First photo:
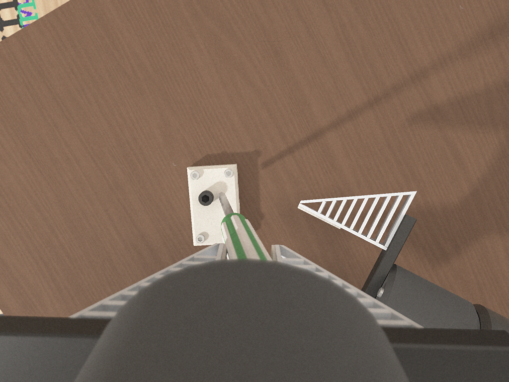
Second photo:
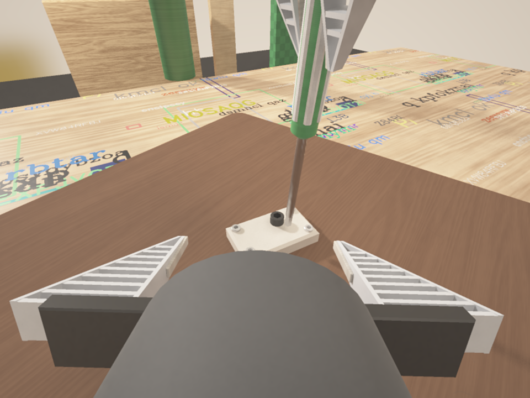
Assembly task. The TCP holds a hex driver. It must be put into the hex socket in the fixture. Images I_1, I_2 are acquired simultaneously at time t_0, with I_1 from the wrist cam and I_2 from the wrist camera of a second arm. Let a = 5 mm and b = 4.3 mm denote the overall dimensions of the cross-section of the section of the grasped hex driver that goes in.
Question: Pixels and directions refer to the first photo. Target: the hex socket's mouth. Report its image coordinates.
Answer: [205, 198]
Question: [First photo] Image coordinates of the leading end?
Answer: [221, 195]
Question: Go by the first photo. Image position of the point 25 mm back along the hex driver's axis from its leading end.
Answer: [224, 203]
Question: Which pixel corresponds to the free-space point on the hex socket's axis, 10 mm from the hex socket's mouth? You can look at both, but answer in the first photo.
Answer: [203, 201]
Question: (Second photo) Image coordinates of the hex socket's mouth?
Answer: [277, 215]
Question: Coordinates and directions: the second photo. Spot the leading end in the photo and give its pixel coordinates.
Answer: [287, 224]
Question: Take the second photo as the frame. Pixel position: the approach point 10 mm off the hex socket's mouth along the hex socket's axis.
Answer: [277, 204]
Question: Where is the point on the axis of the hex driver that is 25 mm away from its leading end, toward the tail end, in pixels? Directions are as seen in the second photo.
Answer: [292, 199]
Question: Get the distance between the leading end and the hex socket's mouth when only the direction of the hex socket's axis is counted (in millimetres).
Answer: 1
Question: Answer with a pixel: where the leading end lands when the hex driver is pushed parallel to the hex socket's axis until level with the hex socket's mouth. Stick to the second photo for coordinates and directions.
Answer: [287, 224]
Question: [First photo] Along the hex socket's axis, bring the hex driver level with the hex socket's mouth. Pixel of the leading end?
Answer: [221, 195]
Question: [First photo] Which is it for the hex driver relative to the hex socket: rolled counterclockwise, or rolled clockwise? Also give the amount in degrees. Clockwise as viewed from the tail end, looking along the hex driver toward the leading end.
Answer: Unclear from this view: probably between 25° clockwise and 7° counterclockwise. A closer look or another angle would help.
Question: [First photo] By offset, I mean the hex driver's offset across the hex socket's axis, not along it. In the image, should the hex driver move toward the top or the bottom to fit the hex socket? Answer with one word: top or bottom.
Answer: bottom
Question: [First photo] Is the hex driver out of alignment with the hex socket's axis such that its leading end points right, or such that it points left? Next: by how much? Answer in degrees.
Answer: 10° left
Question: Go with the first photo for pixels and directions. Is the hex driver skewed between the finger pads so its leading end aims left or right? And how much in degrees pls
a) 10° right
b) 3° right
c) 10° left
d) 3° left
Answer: c
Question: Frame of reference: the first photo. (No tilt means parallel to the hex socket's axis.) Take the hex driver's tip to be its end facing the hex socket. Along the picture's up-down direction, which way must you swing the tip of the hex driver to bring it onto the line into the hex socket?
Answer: Downward
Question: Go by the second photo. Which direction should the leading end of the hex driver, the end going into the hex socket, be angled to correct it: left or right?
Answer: right
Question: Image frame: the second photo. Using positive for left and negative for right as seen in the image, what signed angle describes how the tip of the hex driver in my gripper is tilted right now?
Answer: 2°
